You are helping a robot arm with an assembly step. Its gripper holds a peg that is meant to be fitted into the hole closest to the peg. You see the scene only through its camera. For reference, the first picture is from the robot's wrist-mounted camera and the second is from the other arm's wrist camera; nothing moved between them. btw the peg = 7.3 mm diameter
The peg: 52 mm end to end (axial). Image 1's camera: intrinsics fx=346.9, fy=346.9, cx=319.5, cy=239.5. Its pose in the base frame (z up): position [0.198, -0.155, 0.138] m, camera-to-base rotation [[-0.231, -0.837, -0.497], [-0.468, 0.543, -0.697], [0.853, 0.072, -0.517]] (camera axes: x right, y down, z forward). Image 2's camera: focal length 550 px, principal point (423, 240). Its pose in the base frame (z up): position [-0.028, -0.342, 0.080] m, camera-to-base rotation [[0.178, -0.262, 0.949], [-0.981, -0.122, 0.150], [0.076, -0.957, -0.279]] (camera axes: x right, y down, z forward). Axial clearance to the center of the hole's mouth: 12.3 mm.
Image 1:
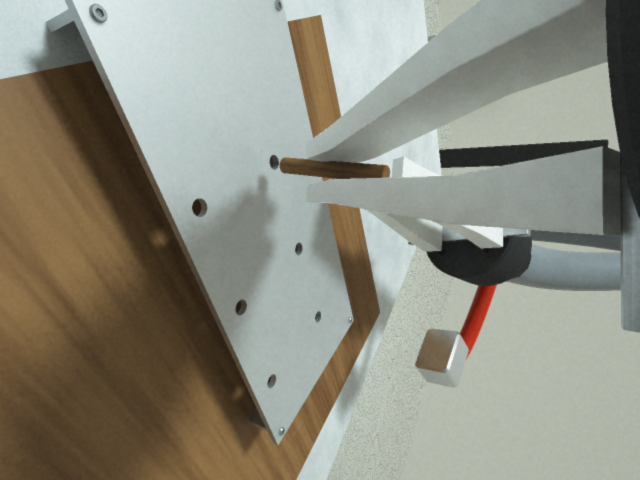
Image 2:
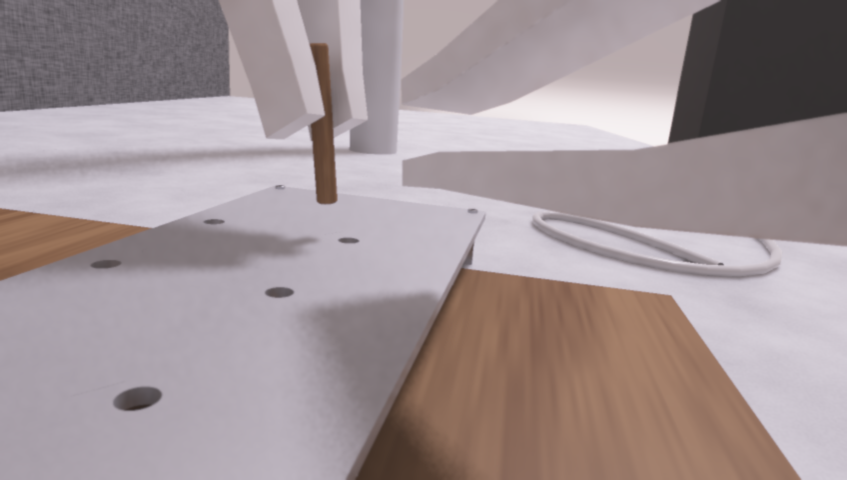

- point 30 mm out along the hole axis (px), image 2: (352, 154)
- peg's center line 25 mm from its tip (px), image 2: (322, 129)
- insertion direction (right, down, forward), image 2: [-0.08, 0.96, 0.28]
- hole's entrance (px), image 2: (348, 240)
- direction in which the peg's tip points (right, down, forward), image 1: [-0.84, -0.18, 0.52]
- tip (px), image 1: (283, 165)
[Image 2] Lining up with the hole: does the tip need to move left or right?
right
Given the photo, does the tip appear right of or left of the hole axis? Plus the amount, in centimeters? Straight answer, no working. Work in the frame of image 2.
0.78 cm left
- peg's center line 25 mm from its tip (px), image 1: (329, 169)
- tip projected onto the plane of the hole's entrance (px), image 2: (326, 236)
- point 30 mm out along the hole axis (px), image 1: (325, 159)
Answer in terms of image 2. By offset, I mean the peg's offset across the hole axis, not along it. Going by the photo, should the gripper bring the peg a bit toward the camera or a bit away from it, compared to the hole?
A bit toward the camera, 4.2 mm.
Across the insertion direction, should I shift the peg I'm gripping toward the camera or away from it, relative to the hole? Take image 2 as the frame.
I should shift it toward the camera.
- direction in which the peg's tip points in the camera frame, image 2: [0.00, 0.94, 0.35]
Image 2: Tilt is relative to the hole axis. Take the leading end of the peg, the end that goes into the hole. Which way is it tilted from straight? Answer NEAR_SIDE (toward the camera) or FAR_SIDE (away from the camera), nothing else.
FAR_SIDE
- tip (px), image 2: (327, 202)
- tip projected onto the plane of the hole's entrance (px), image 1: (263, 166)
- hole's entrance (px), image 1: (274, 162)
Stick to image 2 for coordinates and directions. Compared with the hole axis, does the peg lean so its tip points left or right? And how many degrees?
5 deg right
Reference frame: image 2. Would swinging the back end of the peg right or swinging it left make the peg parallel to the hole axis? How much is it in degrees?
5 deg right
